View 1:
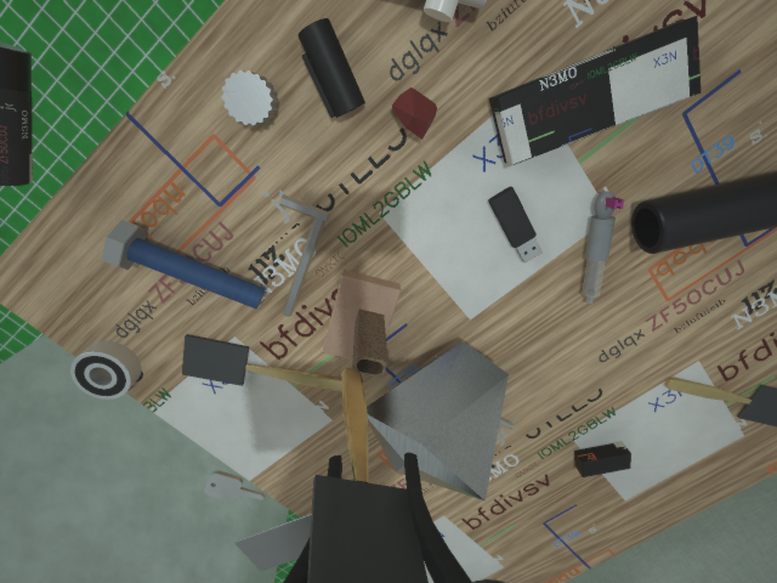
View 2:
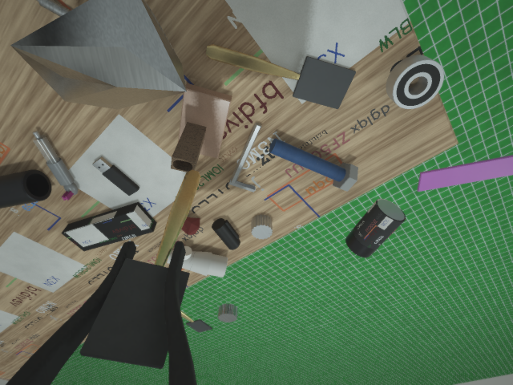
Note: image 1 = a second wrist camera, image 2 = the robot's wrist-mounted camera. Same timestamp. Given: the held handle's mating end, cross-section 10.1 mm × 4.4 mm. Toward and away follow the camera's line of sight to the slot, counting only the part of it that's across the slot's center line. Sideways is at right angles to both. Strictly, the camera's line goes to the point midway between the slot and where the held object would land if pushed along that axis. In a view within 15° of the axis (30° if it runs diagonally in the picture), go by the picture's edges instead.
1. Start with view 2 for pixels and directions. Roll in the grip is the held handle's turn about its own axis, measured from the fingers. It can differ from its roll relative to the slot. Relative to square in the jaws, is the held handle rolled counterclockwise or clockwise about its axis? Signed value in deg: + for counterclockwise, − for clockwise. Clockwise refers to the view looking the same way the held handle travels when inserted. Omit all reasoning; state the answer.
-18

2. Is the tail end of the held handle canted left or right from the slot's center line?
left

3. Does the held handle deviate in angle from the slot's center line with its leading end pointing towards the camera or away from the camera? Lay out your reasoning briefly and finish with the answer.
If it were straight, the held handle would be seen about 37° from end-on
It's seen about 43° from end-on
Its tail end leans 43 - 37 = 6° away from the camera, so its leading end points towards the camera
Final answer: towards
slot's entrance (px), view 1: [369, 367]
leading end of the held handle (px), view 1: [351, 371]
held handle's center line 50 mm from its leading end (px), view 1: [357, 440]
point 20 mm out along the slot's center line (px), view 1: [370, 392]
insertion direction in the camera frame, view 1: [-0.05, -0.40, 0.92]
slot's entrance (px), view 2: [182, 165]
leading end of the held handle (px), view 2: [194, 172]
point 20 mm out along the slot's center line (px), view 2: [176, 183]
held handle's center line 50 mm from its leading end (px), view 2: [171, 231]
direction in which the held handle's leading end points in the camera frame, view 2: [0.08, -0.70, 0.71]
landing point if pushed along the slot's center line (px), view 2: [196, 167]
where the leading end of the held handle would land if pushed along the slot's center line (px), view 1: [352, 365]

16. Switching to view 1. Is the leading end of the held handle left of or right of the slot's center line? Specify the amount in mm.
left, 8.8 mm

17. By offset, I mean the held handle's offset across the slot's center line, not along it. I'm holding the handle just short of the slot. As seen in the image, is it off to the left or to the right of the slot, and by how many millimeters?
To the left, 8.8 mm

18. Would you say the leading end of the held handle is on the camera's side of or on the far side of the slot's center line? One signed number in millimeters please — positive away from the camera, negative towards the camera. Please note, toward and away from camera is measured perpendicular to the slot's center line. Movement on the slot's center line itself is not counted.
-1.0
